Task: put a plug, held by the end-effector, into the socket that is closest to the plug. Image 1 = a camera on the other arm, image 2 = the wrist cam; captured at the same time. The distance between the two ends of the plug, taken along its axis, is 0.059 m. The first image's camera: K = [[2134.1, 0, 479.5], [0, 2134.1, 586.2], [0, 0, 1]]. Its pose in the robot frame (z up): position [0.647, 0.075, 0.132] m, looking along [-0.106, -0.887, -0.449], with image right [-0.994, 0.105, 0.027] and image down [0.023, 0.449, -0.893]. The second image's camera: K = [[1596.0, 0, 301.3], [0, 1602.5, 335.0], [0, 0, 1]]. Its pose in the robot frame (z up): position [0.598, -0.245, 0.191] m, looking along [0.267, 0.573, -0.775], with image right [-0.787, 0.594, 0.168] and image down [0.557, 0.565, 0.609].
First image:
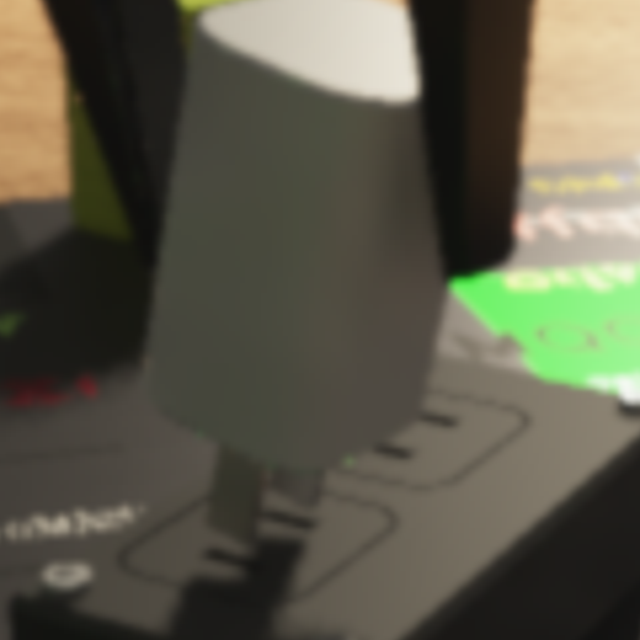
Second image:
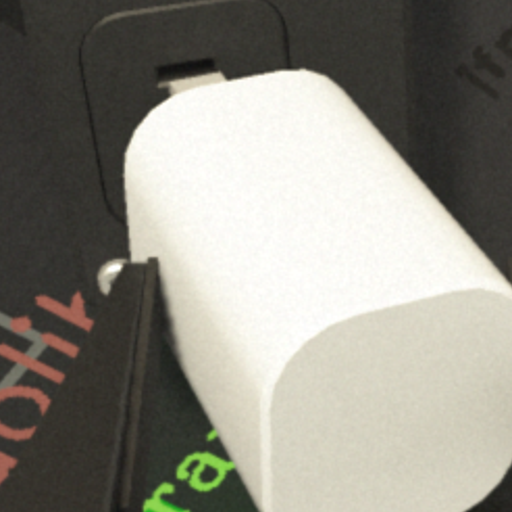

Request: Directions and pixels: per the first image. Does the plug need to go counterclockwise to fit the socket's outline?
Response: Yes
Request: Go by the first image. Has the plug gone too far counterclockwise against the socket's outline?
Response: No
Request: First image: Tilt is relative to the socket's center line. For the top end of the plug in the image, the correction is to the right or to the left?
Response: left
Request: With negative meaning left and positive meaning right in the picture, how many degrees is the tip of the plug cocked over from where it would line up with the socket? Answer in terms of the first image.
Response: -10°
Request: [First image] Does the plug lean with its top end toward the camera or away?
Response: toward
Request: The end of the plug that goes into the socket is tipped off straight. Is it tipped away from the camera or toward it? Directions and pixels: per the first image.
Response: away
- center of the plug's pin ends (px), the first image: x=261, y=517
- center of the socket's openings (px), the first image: x=261, y=538
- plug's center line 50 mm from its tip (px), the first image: x=336, y=121
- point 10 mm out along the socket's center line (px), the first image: x=259, y=461
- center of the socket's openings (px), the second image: x=193, y=118
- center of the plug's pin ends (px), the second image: x=196, y=128
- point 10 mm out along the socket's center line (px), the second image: x=203, y=161
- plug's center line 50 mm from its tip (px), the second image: x=361, y=368
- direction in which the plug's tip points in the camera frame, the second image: [-0.37, -0.56, 0.74]
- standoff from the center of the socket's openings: 2.7 mm
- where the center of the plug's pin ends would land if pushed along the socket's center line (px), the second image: x=193, y=116
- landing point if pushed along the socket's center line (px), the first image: x=262, y=538
